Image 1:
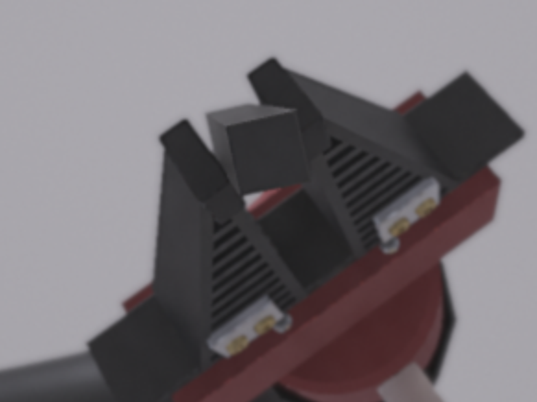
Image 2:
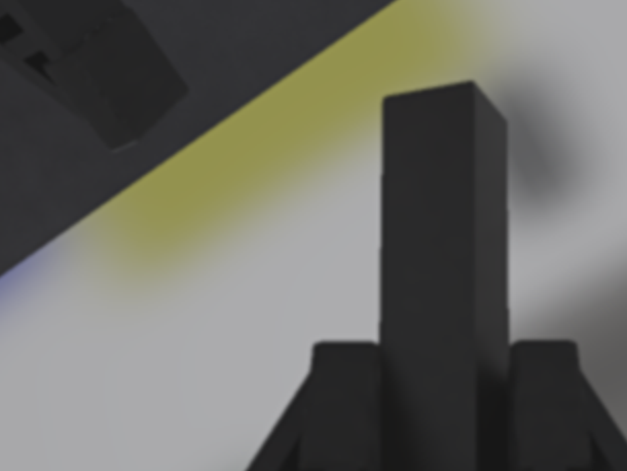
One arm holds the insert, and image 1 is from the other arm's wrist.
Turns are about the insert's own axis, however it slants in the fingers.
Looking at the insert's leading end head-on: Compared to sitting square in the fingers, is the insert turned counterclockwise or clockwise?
clockwise

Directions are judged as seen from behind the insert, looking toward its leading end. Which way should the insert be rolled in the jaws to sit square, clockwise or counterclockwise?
clockwise

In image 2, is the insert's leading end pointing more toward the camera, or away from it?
away
